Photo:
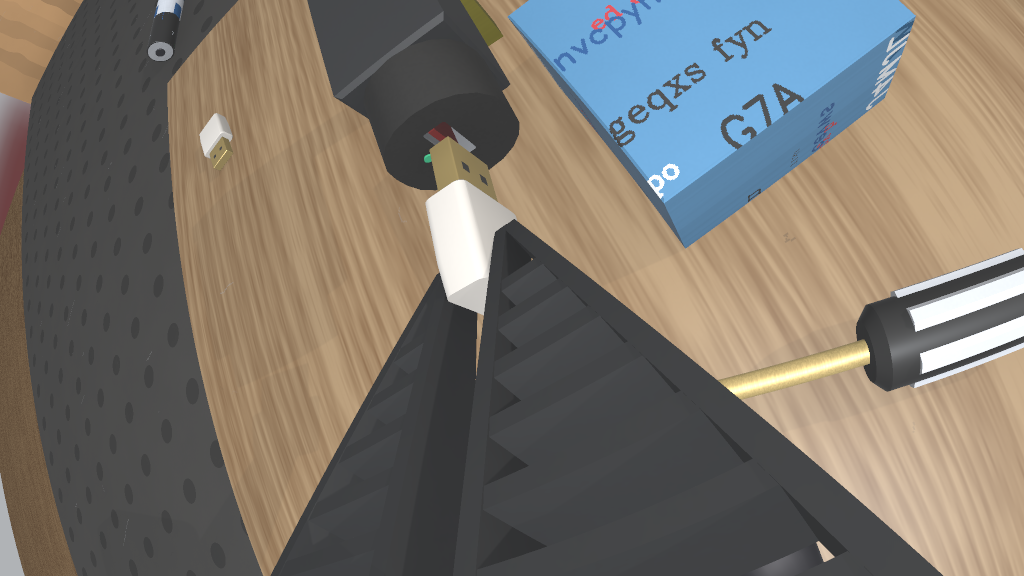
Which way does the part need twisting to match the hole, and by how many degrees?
Clockwise, 5°

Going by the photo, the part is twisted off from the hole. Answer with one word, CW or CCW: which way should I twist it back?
CW

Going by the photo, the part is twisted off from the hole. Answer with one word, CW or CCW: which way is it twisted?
CCW

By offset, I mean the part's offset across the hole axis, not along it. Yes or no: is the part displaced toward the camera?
No

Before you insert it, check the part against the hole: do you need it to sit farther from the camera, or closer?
Closer

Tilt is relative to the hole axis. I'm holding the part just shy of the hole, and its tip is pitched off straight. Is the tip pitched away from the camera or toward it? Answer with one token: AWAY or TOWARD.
AWAY

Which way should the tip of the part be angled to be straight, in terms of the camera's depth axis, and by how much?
Toward the camera, 8°

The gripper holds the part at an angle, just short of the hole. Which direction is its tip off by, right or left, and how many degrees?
Right, 7 degrees

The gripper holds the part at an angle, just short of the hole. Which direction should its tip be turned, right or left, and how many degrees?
Left, 7 degrees

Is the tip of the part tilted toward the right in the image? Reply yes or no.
yes
